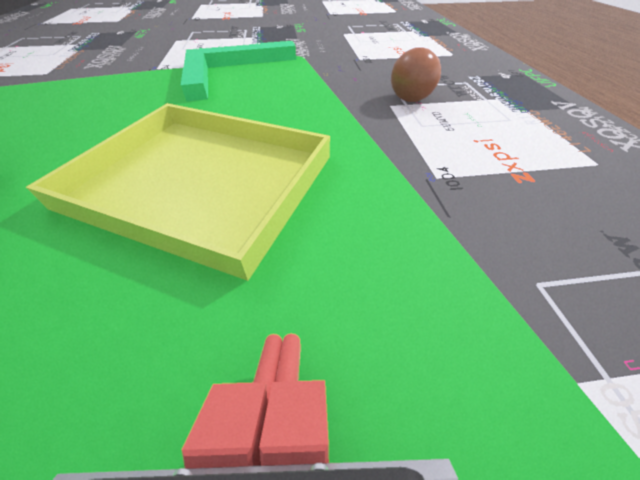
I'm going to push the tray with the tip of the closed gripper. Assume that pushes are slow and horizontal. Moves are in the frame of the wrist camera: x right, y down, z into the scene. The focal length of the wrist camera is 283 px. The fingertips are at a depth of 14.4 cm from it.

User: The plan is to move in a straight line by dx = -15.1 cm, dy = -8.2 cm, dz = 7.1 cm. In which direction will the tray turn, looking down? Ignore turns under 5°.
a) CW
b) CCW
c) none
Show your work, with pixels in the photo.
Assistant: The push goes from (283, 344) to (95, 202).
In the photo, it goes mostly left.
The center of mass is at (199, 175). Projected to the push's height, it's at (196, 167).
The push's line passes below the center of mass.
Pushing left, below the center of mass, turns it clockwise.
Answer: a

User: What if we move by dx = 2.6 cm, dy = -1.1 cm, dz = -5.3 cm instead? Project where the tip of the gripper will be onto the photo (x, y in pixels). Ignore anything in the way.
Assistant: (343, 370)
